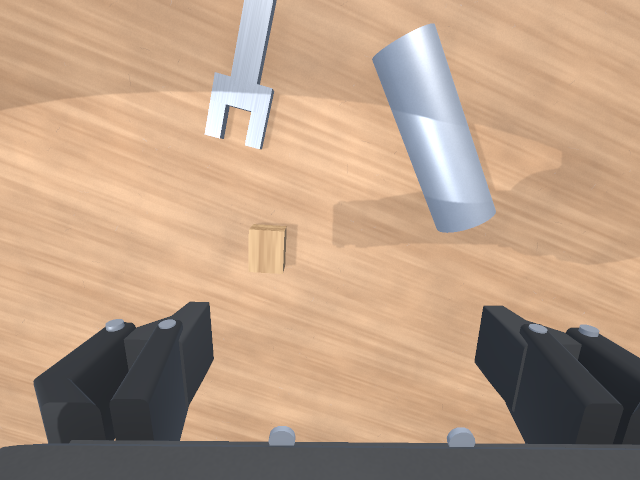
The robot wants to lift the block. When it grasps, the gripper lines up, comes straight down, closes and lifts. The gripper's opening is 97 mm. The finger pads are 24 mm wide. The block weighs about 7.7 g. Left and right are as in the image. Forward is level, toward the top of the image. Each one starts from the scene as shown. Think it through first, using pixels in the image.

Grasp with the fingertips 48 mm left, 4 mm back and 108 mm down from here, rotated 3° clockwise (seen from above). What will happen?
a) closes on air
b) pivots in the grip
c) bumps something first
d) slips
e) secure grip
Open fingertips: (191, 250) and (333, 259)
Their height above the table: 21 mm
Way in: clear.
Between the pads: nothing. They close 4 mm short of it.
Answer: a

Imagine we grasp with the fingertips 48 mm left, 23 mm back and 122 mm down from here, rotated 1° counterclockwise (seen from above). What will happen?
Open fingertips: (201, 272) and (332, 272)
Their height above the table: 7 mm
Way in: clear.
The fingers overlap it by 10 mm from their tips.
Width at the pads: 24 mm
Once gripped, the pads press on it head-on.
Weight: about 7.7 g
Center of mass: (267, 248), 13 mm horizontally from the middle of where it's gripped
The pads can hold that.
Answer: It's held firmly, and lifts cleanly.

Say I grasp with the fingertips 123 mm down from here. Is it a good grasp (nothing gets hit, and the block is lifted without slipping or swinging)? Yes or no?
Open fingertips: (265, 241) and (398, 243)
Their height above the table: 6 mm
Way in: a finger hits the block at (252, 261).
Answer: No
